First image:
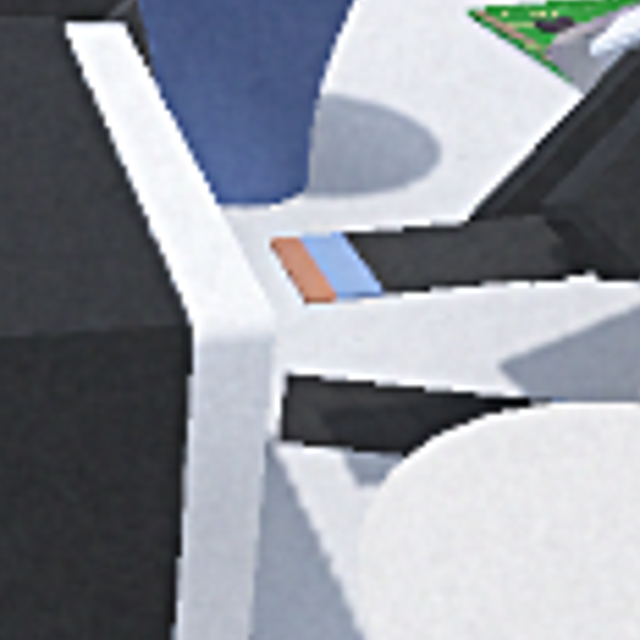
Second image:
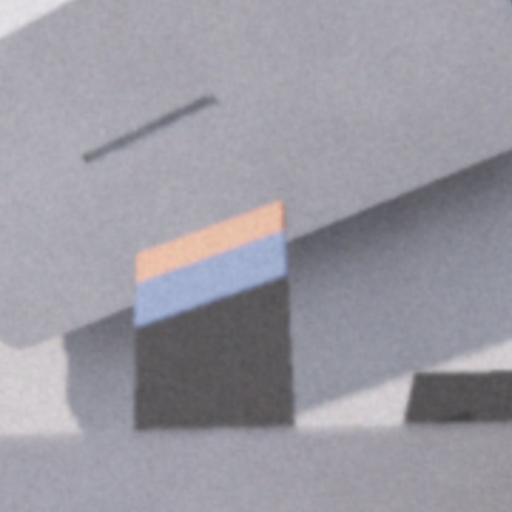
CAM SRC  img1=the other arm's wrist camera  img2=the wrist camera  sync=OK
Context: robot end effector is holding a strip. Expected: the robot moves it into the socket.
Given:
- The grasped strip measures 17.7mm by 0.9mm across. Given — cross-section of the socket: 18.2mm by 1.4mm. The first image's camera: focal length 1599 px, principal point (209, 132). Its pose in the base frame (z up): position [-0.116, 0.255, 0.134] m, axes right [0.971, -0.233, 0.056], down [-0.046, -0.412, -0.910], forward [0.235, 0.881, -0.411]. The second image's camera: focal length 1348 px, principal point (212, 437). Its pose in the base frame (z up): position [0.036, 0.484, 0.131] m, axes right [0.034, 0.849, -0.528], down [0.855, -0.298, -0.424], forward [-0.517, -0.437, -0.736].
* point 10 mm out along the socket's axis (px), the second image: (148, 197)
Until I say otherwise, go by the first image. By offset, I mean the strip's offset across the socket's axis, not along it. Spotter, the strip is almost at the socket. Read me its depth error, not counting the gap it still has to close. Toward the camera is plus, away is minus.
-6.6 mm
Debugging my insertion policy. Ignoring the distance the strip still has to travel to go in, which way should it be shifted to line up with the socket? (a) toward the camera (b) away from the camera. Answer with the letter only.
a
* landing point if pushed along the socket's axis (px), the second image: (204, 119)
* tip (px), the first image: (287, 270)
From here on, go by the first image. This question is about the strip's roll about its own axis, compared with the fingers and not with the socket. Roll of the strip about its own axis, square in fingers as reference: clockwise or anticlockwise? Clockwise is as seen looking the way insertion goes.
anticlockwise
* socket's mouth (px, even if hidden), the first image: (175, 290)
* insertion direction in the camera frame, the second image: [-0.03, -0.86, 0.52]
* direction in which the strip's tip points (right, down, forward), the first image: [-0.97, 0.08, -0.22]
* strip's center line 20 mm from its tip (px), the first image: (433, 256)
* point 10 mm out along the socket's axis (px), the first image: (254, 284)
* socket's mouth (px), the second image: (147, 131)
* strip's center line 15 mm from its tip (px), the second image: (210, 342)
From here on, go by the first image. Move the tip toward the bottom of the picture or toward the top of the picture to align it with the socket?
down
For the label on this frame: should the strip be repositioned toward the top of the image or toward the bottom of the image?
Bottom
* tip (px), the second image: (209, 230)
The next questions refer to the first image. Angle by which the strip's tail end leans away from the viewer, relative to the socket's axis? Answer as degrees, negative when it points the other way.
-1.3
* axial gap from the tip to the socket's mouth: 16.3 mm
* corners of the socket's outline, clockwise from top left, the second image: (80, 158), (211, 95), (218, 102), (87, 165)
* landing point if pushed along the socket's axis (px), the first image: (163, 279)
